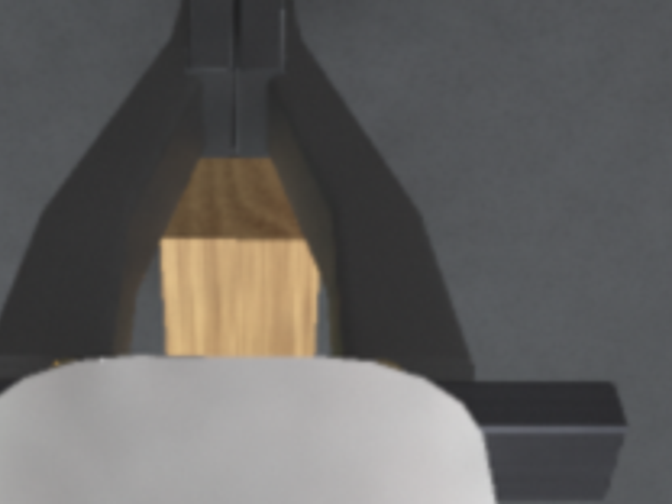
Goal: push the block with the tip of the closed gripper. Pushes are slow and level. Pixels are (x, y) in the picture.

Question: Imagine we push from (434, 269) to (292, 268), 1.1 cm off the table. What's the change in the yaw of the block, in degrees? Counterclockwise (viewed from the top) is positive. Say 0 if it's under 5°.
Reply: 0
